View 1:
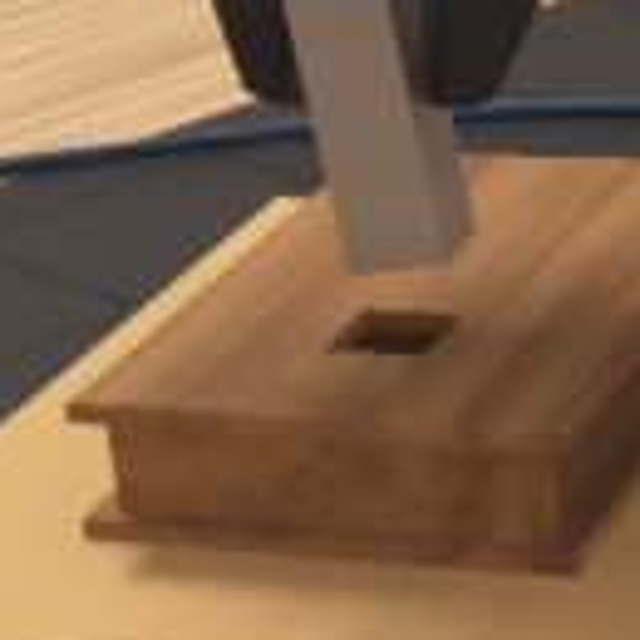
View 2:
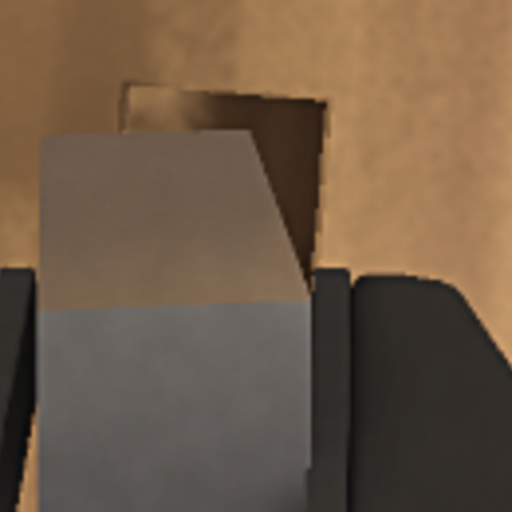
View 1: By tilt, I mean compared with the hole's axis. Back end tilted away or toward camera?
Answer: away
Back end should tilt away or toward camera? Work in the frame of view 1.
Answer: toward
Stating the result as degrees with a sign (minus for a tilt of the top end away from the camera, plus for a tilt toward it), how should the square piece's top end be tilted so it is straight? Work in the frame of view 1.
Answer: +3°
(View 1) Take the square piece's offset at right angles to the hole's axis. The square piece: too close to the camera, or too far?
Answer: Too close
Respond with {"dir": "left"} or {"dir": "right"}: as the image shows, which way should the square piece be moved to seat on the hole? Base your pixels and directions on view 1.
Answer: {"dir": "left"}
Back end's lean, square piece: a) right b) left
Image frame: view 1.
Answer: b
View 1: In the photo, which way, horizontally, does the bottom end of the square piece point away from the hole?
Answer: Right
